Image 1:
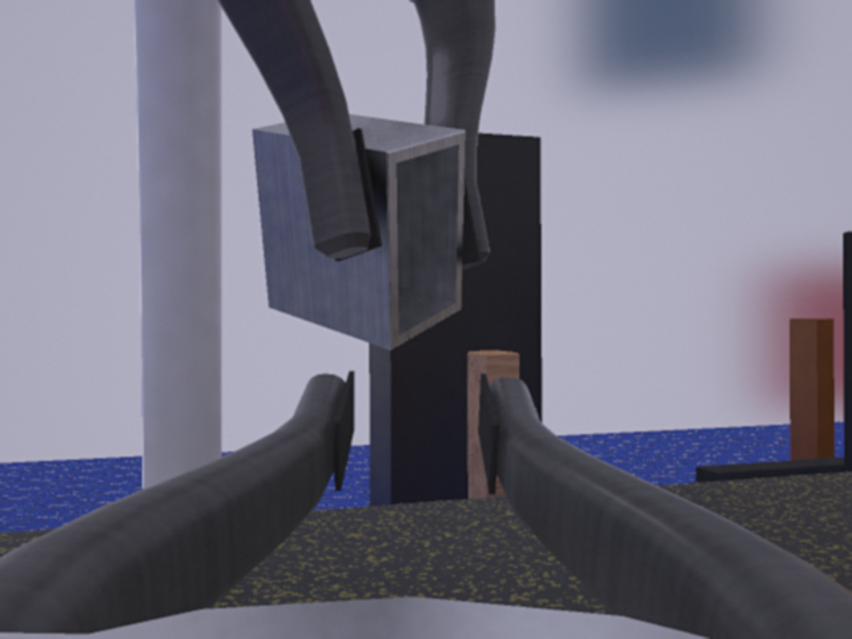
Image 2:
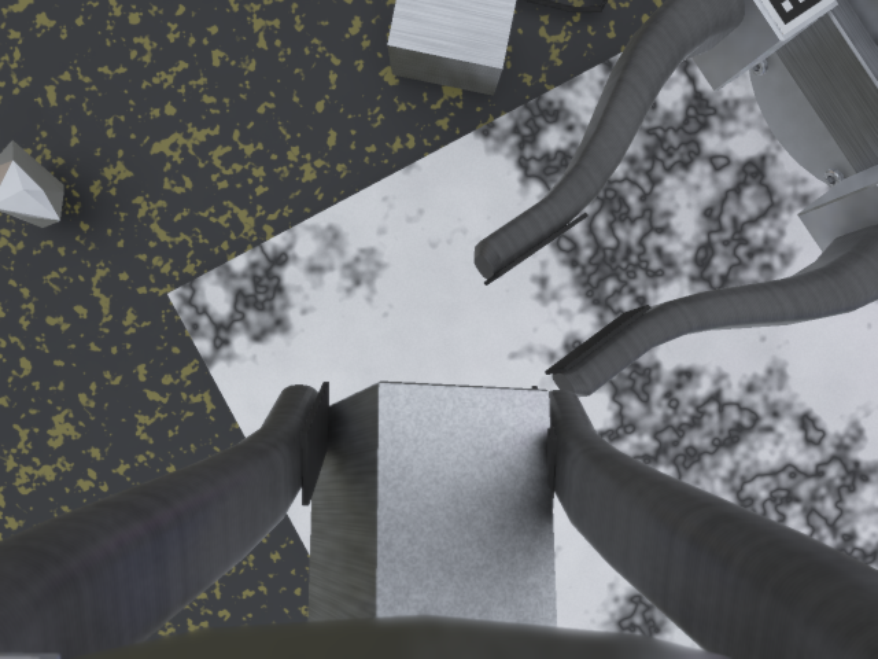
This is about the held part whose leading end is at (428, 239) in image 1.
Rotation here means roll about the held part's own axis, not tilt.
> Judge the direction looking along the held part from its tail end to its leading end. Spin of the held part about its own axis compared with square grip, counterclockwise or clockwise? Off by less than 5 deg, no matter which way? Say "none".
clockwise
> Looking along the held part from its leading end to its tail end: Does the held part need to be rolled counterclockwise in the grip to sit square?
no
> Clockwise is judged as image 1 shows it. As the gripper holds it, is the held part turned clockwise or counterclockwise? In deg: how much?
counterclockwise, 20 deg
